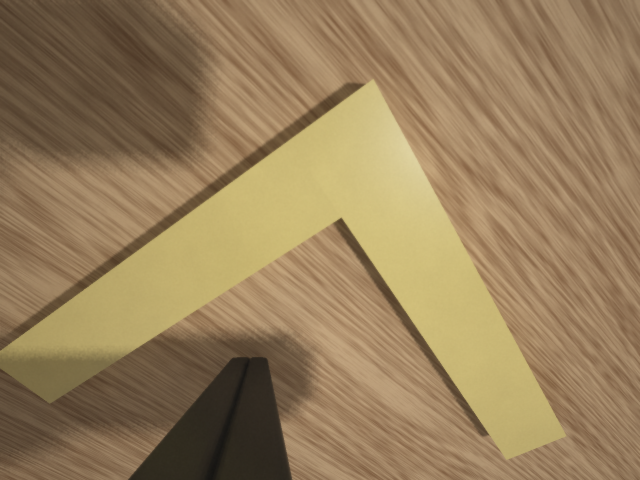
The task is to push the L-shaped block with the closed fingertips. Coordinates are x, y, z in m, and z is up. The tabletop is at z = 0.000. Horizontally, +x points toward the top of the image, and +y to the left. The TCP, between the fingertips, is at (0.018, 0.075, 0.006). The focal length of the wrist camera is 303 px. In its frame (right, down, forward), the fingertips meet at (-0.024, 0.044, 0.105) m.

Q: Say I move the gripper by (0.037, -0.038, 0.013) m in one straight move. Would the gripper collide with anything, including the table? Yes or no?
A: No

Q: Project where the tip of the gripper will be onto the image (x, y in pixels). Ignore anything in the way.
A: (373, 295)

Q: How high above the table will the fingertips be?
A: 0.020 m
